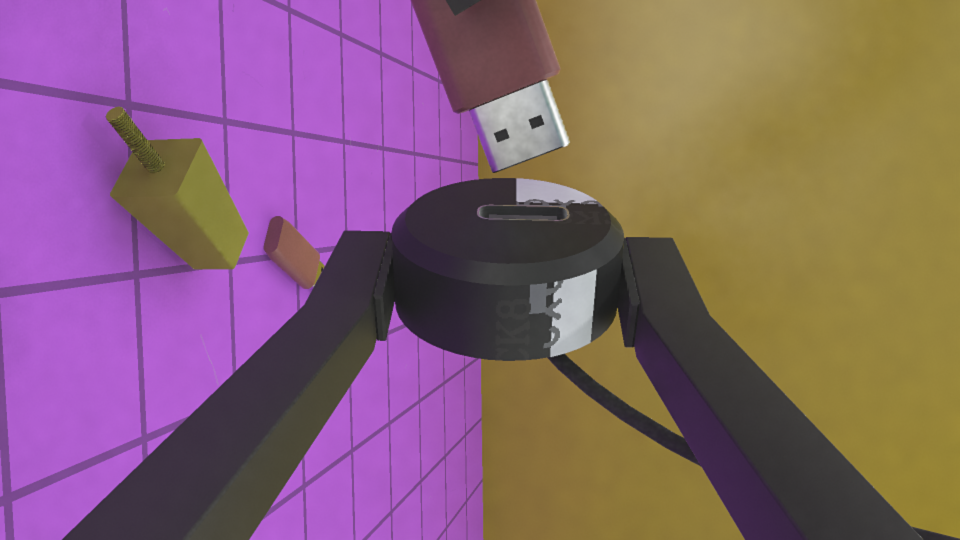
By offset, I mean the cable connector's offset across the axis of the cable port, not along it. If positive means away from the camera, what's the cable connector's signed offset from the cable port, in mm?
+7.8 mm
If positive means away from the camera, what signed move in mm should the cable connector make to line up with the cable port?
-7.8 mm
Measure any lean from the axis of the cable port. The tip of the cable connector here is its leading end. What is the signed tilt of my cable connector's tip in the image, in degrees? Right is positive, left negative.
23°
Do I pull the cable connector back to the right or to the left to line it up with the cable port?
left
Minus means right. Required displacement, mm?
1.1 mm
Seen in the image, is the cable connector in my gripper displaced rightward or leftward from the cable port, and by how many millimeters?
Rightward, 1.1 mm
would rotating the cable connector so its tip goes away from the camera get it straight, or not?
yes
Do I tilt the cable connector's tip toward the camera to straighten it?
No.
